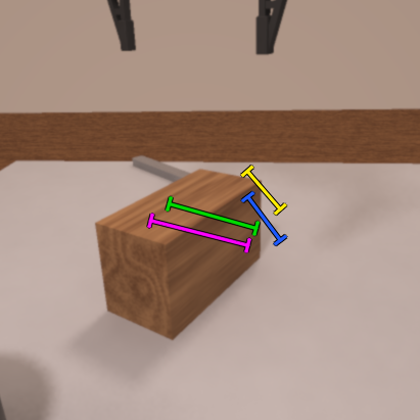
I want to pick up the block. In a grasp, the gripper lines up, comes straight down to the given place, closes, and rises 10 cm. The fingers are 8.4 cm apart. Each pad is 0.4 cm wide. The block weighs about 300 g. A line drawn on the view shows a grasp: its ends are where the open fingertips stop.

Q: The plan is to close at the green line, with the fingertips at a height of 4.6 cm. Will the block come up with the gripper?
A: Yes.
